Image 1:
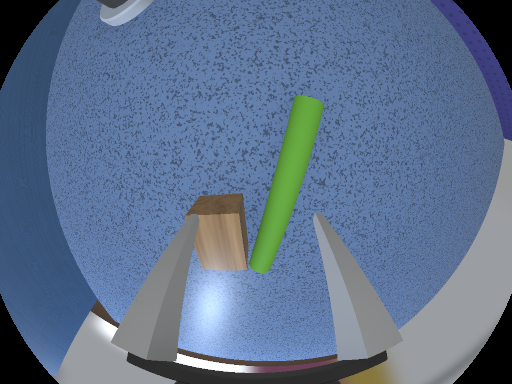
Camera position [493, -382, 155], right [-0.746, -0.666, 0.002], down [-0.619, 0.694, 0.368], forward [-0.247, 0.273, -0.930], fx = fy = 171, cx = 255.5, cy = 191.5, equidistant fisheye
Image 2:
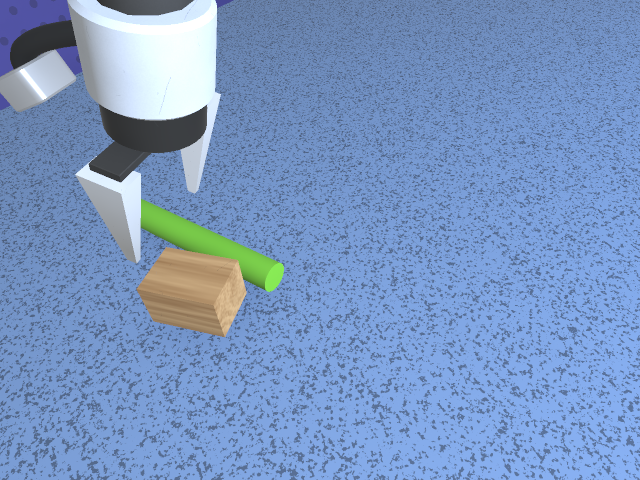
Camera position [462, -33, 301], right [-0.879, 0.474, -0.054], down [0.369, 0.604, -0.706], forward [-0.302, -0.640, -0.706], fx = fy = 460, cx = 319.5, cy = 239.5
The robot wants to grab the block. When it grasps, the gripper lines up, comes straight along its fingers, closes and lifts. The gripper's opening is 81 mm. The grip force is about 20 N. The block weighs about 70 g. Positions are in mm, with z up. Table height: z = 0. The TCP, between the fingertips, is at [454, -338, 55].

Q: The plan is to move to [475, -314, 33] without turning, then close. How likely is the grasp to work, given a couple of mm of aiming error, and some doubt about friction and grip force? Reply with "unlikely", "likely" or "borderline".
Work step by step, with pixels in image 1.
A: Open fingertips: [172, 207] and [266, 208]
Their height above the table: 33 mm
Way in: clear.
The fingers overlap it by 9 mm from their tips.
Width at the pads: 44 mm
Once gripped, the pads press on it head-on.
Weight: about 70 g
Center of mass: [221, 232]
The pads can hold that.
Answer: likely

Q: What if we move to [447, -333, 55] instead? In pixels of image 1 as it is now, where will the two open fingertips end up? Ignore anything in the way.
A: [201, 227] and [313, 226]

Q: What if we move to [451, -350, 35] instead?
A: [216, 196] and [318, 195]
